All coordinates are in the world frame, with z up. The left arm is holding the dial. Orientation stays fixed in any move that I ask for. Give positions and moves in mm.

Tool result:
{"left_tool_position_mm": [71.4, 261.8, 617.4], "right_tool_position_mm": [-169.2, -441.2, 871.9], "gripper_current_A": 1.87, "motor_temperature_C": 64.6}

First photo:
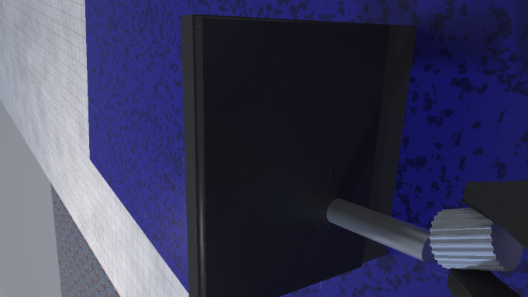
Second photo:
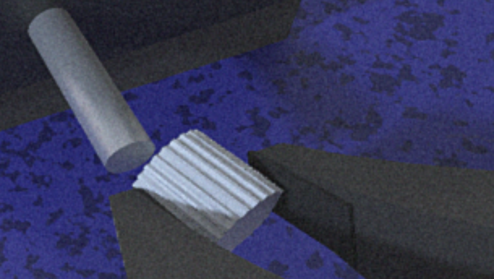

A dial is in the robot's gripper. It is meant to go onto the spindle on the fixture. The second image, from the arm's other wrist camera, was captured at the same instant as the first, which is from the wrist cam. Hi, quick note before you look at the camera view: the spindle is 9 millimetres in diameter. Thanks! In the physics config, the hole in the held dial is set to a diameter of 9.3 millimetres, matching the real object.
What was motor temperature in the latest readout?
64.6 C
